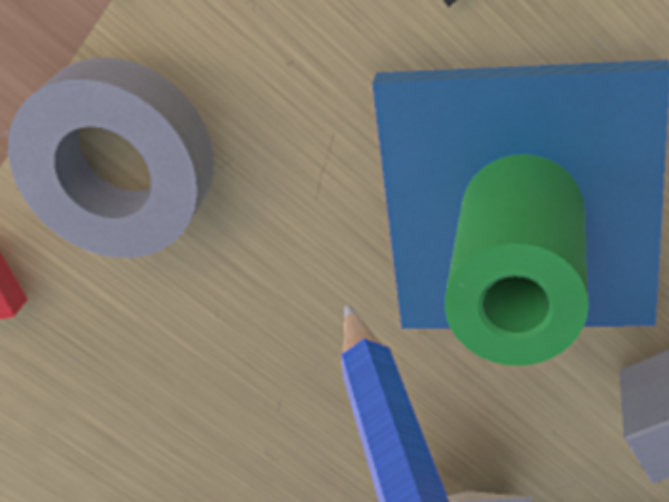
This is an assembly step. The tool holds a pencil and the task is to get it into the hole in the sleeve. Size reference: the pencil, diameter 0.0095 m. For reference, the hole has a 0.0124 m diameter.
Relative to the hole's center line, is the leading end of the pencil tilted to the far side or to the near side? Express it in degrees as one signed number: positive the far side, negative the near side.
9
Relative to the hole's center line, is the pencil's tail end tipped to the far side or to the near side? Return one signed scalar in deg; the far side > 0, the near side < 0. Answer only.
-9
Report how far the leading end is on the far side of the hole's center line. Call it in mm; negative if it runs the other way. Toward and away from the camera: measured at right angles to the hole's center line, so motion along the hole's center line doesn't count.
6.0
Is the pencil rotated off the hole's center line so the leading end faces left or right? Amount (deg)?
17 deg left
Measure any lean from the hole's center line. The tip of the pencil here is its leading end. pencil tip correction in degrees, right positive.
17
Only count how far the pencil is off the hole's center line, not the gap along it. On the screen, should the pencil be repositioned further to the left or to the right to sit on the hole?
It should be repositioned further to the right.
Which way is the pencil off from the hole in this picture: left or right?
left
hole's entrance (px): (515, 307)
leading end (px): (347, 307)
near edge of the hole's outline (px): (523, 279)
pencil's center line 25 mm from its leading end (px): (369, 370)
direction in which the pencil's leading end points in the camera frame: [-0.22, -0.50, 0.84]
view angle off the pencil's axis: 26 deg
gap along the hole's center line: 2.0 mm
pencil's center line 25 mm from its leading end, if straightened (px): (322, 385)
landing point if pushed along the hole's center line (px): (349, 301)
